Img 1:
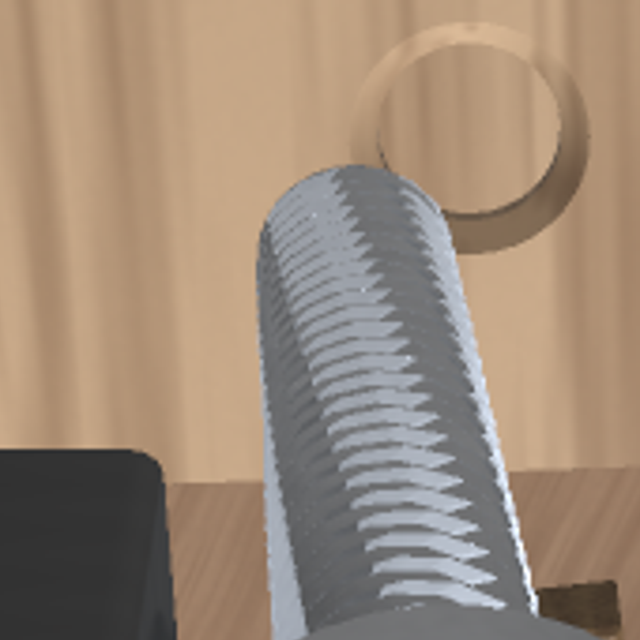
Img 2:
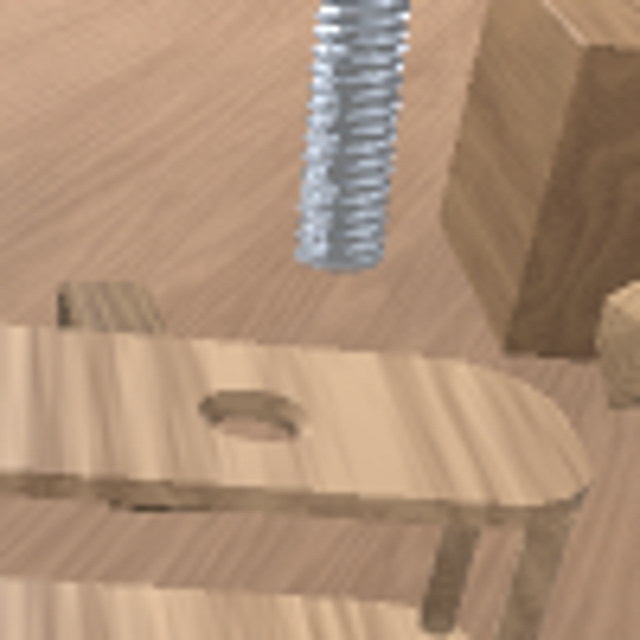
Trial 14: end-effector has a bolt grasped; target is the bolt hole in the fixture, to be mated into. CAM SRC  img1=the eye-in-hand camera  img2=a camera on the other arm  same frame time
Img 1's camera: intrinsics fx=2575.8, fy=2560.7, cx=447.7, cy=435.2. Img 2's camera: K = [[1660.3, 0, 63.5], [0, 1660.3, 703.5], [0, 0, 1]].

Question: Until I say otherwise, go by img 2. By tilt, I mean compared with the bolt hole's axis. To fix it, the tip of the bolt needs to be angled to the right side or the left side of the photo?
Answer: It needs to be angled to the left side.
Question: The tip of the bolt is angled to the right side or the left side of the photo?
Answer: It is angled to the right side.
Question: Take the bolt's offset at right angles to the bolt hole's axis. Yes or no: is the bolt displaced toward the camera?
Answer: No
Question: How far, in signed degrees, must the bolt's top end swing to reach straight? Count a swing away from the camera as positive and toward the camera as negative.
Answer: -3°
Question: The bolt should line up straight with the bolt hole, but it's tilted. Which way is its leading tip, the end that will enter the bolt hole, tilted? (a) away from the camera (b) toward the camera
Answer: b
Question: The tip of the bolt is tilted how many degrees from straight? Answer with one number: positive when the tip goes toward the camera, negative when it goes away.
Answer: +3°
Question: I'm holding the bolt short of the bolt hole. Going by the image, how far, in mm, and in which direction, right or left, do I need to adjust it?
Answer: 5.8 mm, left
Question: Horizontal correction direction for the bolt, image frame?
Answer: left
